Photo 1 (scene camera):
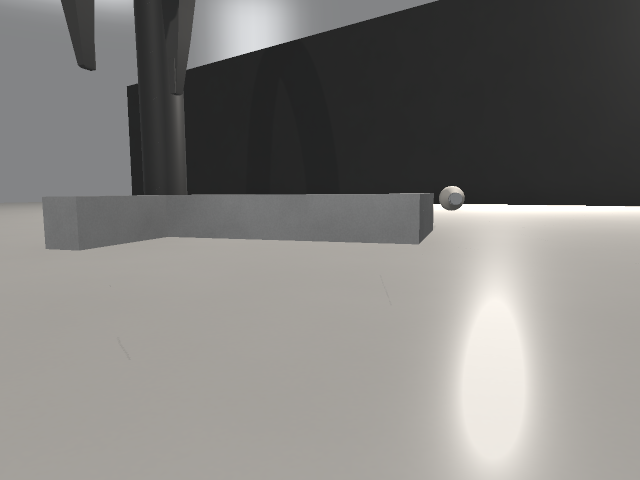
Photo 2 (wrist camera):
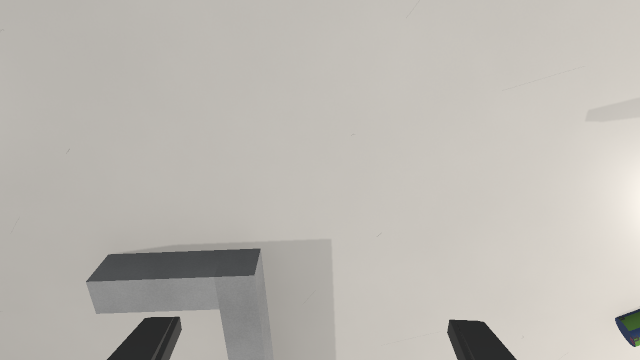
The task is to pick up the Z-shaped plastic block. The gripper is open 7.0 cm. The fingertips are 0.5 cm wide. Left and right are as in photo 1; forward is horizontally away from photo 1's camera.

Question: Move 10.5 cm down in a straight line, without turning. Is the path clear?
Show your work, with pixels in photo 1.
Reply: Path of the gripper's tip: (137, 83) to (144, 240)
Height above the table: 9.7 cm to -0.9 cm
After 9.8 cm, a finger hits the table at (180, 225).
Answer: No
